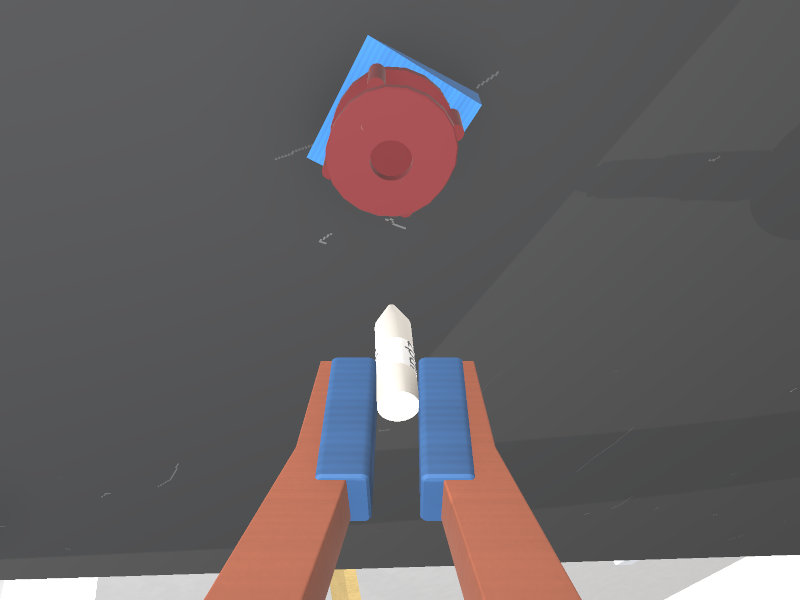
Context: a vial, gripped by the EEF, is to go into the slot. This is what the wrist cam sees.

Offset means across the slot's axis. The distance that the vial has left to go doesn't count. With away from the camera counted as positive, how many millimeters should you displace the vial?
-24.9 mm

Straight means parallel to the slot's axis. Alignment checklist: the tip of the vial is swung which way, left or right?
left

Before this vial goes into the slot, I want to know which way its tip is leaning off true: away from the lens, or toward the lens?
Away from the lens
